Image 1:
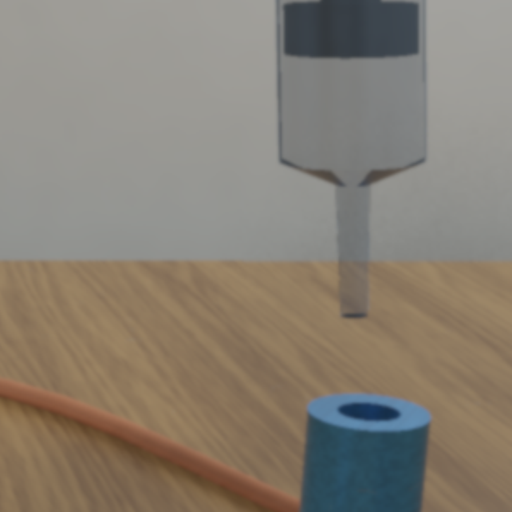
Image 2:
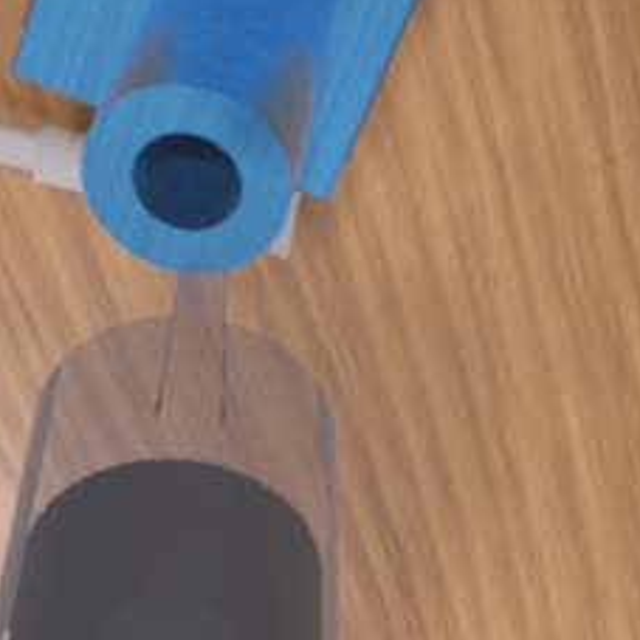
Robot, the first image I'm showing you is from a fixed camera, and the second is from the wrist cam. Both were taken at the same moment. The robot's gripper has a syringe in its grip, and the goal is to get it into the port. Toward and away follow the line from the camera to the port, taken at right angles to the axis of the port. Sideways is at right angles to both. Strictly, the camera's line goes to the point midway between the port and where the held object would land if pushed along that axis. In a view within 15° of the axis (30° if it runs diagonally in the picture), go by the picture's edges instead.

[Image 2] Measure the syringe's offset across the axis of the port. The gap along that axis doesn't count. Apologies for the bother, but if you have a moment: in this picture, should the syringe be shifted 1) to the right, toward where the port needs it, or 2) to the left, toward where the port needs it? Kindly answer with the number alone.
2
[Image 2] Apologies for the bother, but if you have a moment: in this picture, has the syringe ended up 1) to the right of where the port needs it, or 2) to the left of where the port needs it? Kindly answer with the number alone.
1
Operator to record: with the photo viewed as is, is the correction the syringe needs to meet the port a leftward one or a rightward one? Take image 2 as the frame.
Leftward
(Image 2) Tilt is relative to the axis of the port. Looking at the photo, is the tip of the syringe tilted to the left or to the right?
To the left.
